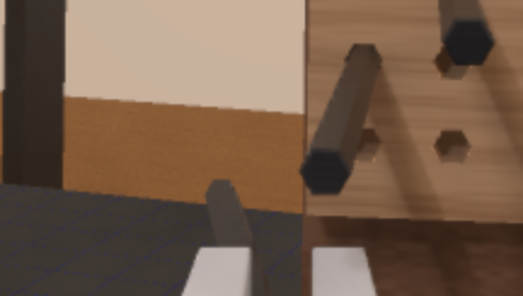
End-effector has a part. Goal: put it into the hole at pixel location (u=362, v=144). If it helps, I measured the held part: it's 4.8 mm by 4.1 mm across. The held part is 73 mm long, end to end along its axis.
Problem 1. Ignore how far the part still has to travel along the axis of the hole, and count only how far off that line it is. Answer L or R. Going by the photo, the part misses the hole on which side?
L

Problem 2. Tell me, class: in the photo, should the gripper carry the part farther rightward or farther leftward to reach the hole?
It should carry it farther rightward.

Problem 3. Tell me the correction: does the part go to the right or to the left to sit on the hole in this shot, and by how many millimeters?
To the right, 20.3 millimeters

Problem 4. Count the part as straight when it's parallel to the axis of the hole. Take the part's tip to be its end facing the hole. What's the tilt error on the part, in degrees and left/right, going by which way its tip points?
15° left

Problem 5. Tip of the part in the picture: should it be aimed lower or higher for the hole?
lower

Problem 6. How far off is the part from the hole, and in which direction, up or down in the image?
7.2 mm down

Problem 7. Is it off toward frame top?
No

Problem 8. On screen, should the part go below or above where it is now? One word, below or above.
above
